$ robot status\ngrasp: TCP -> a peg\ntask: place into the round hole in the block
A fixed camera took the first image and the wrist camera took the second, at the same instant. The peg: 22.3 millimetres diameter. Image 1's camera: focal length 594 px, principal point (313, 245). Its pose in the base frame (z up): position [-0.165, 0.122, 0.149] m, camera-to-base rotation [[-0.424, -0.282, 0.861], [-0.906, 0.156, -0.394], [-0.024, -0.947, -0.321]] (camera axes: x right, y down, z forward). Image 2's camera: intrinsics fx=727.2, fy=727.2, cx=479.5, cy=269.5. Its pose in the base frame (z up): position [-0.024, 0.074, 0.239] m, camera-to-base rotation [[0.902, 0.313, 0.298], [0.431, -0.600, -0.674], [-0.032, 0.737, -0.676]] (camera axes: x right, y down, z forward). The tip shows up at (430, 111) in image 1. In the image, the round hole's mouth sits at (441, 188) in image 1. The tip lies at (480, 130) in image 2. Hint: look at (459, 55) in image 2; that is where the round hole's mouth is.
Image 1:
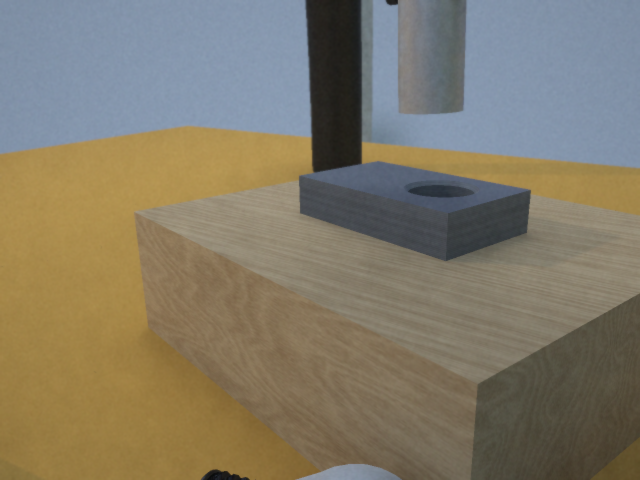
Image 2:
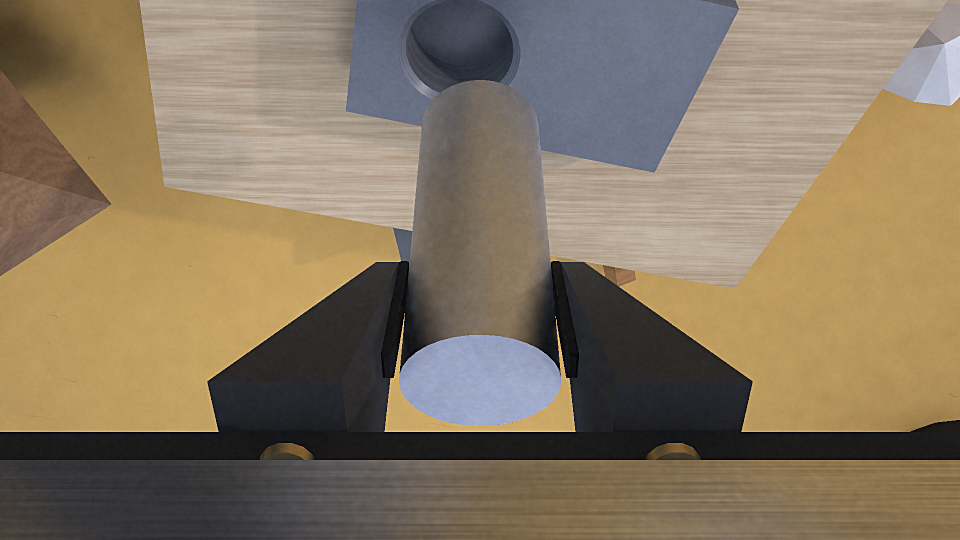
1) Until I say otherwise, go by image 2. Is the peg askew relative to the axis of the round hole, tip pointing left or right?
Left

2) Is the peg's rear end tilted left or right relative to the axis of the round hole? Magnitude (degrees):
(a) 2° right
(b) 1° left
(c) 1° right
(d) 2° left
a

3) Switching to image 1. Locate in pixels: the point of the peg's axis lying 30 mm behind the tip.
(431, 19)

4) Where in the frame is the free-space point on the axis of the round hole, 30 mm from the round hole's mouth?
(445, 102)

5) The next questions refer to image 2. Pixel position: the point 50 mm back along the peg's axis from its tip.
(480, 340)

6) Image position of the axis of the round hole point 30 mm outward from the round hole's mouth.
(450, 140)

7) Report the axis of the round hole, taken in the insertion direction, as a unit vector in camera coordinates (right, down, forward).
[0.03, -0.74, 0.68]

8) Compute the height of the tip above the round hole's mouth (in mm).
27 mm

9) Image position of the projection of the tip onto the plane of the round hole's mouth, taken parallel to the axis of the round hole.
(484, 55)

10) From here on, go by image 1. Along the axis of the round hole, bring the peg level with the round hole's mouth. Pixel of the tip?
(427, 186)
